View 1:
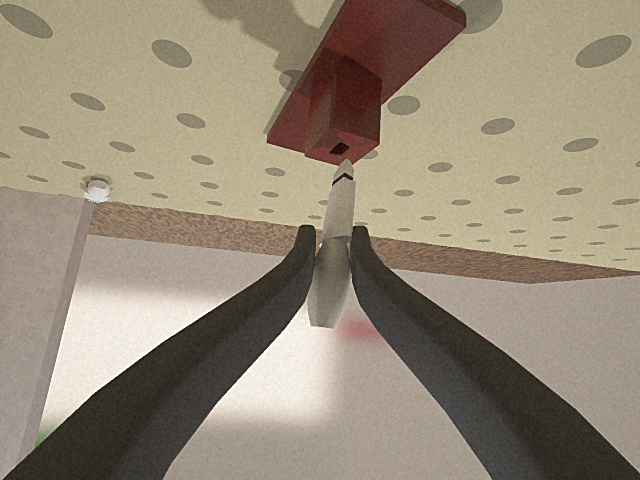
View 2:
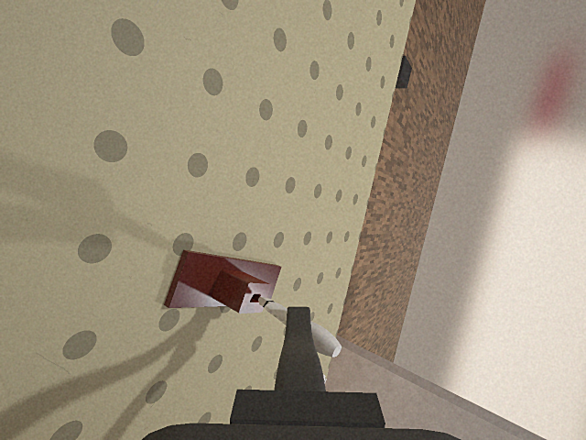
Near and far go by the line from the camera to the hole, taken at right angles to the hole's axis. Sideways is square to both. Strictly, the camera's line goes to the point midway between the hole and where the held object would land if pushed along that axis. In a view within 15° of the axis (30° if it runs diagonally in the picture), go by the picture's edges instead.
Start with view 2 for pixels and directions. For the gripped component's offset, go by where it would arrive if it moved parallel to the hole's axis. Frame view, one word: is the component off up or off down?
up

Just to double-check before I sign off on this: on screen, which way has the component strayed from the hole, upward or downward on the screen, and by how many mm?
Upward, 1 mm

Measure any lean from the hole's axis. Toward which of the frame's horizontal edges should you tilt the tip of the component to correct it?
Toward the bottom edge

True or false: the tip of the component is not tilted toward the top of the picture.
False

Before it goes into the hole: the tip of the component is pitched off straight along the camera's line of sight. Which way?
Away from the lens

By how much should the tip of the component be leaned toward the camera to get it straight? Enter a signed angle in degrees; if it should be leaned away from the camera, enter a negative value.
2°

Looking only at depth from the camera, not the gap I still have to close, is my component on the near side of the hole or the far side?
It's on the near side.

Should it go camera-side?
No.

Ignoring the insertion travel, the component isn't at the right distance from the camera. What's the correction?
Move it farther from the camera.
